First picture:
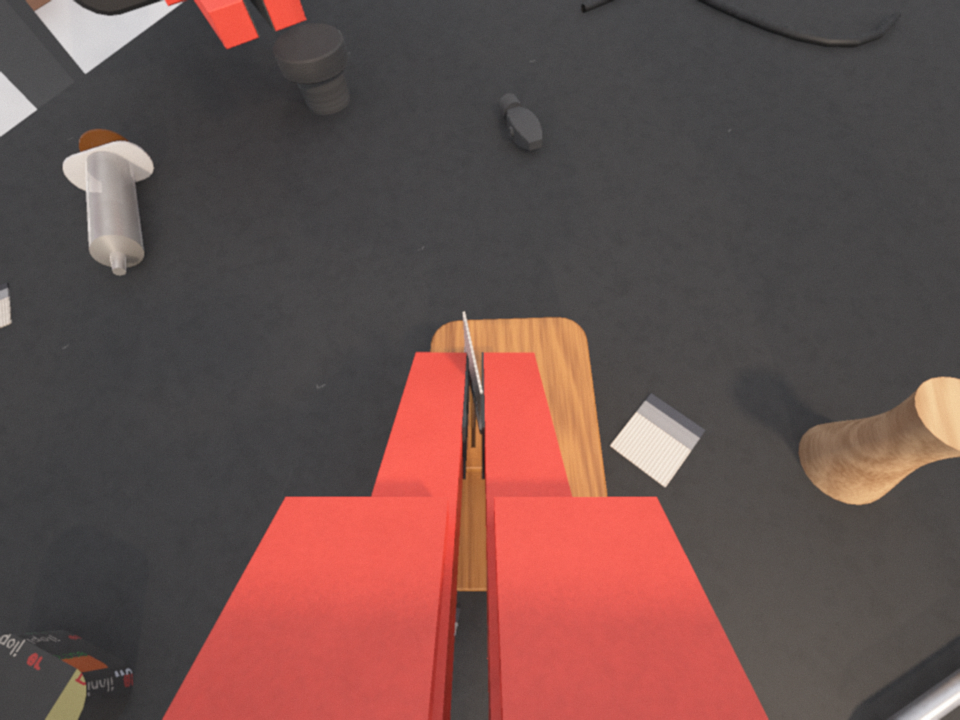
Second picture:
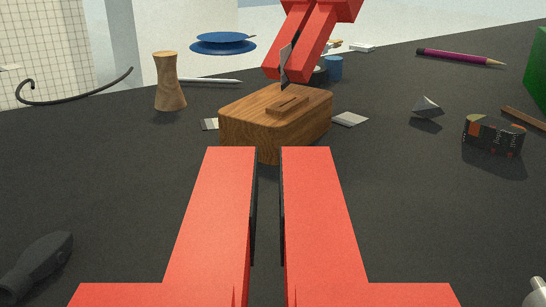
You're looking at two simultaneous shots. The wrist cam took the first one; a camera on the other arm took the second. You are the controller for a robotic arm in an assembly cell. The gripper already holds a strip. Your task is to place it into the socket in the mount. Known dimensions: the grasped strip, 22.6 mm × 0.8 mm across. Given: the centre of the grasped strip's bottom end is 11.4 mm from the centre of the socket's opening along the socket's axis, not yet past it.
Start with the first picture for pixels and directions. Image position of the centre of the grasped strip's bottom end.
(473, 397)

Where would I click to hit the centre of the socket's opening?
(473, 410)

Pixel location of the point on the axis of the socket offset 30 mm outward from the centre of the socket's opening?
(464, 367)

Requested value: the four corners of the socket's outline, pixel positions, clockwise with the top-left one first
(471, 377), (475, 377), (475, 447), (470, 447)

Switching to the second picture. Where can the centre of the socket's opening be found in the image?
(287, 101)

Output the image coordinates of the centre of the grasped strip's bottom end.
(287, 85)

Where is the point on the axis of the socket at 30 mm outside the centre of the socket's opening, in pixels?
(288, 59)

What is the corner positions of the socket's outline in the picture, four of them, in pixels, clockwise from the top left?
(278, 106), (295, 97), (296, 97), (280, 107)

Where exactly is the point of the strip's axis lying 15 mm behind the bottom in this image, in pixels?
(286, 64)

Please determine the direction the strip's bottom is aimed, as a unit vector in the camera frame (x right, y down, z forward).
[0.06, 0.90, 0.44]

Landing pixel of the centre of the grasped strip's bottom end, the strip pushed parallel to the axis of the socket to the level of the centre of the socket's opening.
(287, 101)

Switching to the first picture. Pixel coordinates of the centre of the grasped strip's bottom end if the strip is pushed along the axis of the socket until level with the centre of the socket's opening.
(476, 412)

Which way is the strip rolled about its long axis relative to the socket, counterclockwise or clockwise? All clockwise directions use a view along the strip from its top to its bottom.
Counterclockwise

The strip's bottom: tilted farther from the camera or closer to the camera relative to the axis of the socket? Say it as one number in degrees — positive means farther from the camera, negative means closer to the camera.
-1

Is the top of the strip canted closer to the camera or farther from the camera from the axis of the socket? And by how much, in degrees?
1° farther

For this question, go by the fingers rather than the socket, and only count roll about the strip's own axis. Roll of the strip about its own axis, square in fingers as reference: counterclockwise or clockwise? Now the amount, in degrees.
11° counterclockwise

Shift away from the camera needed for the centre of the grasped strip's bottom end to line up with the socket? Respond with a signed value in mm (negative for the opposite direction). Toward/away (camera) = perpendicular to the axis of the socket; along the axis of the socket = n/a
0.6

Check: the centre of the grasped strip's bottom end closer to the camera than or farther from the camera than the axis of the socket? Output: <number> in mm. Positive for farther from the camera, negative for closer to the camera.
-0.6

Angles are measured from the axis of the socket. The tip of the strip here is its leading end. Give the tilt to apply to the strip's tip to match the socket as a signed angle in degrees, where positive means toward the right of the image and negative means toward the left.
+4°

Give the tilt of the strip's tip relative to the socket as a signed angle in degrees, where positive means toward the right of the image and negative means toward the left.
-4°

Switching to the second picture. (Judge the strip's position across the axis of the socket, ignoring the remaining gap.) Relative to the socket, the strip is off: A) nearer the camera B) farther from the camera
B

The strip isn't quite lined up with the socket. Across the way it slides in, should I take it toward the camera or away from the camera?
toward
